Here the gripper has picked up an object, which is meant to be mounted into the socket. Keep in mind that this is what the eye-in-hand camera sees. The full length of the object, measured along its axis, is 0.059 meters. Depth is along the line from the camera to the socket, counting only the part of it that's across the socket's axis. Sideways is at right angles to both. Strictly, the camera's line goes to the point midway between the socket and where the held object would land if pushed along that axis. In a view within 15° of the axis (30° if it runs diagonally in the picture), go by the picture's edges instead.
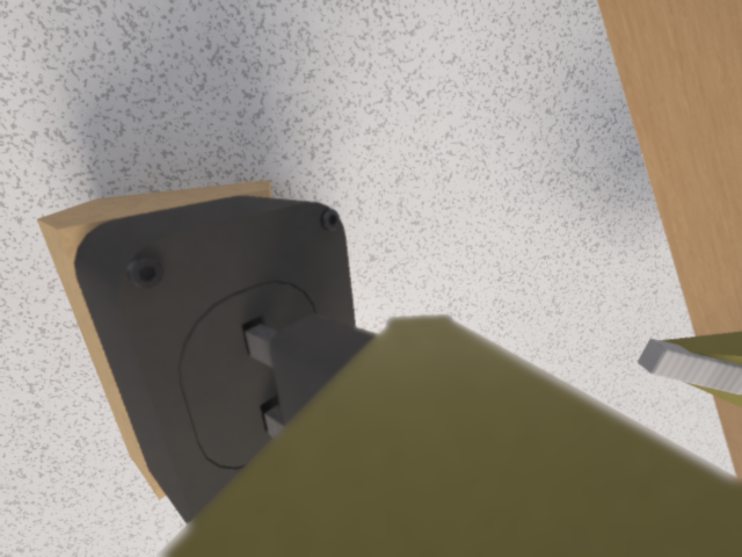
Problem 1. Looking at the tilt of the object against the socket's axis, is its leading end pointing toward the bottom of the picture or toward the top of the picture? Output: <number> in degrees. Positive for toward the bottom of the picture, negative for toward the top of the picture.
2
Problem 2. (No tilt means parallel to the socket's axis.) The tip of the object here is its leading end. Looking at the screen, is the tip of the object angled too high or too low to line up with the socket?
Too low
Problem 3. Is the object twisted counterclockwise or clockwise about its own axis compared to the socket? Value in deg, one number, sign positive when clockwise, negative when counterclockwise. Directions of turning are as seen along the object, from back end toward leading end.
0
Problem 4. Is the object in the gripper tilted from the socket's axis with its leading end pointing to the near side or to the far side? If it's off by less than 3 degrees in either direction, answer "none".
none
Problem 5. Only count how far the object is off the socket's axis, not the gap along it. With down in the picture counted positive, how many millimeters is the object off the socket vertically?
1.1 mm
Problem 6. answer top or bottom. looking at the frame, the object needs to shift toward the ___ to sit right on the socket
top
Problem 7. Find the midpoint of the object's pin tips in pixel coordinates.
(264,380)
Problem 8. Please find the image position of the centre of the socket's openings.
(264,375)
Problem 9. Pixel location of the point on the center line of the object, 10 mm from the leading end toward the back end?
(290,395)
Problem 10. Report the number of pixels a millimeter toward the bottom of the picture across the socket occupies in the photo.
4.4
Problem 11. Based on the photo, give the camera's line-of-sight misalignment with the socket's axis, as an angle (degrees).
40 degrees
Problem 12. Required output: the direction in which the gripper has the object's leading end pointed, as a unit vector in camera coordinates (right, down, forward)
[-0.75, -0.16, 0.65]
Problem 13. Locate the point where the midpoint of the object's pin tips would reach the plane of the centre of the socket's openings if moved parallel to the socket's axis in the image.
(260,378)
